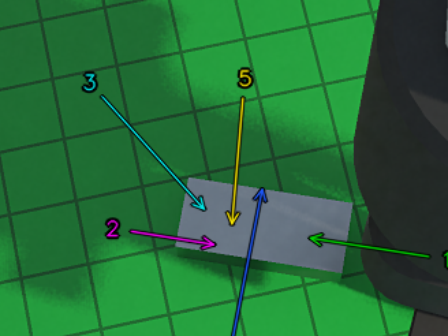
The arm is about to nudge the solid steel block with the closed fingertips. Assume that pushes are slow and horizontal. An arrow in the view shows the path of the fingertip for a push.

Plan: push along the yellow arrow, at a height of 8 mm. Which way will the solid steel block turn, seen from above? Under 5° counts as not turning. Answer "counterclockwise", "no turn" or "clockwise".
counterclockwise

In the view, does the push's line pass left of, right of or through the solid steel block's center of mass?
Left of it

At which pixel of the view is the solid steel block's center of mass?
(264, 230)

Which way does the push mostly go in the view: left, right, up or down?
down
